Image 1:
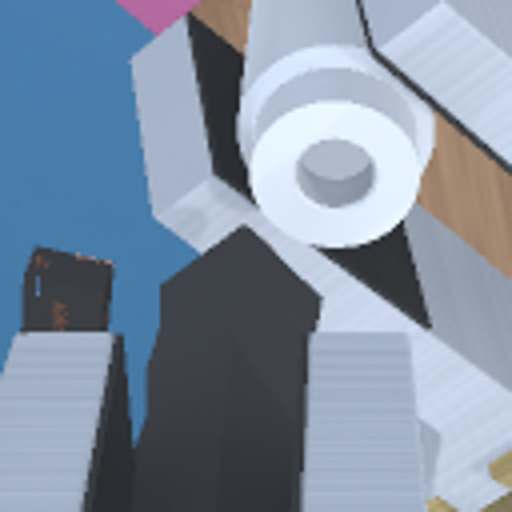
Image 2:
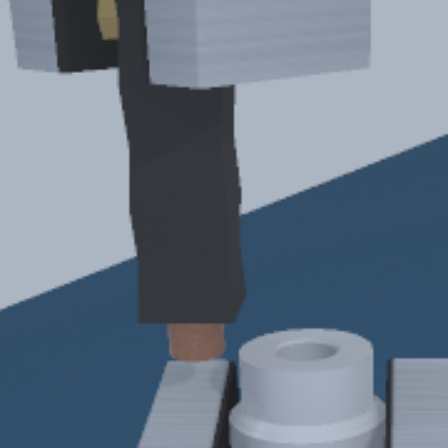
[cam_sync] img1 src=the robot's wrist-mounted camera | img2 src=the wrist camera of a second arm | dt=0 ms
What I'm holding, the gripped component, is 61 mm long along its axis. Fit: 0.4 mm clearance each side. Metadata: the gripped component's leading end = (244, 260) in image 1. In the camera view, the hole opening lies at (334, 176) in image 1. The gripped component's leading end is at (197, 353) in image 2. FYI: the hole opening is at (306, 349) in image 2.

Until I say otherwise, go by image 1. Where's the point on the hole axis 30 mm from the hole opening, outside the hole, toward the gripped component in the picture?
(328, 379)

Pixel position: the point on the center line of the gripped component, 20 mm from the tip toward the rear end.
(231, 392)

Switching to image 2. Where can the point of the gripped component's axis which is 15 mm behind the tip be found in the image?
(188, 222)

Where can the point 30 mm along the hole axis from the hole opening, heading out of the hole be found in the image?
(295, 80)

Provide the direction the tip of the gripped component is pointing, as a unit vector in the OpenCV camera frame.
[0.00, 0.95, 0.32]

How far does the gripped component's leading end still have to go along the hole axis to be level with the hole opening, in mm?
0.2 mm

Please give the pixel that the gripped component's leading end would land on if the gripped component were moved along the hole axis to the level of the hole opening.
(197, 354)

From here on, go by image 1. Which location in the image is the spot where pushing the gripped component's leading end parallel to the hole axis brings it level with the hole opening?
(244, 259)

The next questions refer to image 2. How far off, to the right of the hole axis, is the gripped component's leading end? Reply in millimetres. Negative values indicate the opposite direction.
-12.1

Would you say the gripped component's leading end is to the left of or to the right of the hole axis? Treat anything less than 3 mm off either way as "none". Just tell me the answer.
Left

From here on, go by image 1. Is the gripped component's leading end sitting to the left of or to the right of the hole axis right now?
Left
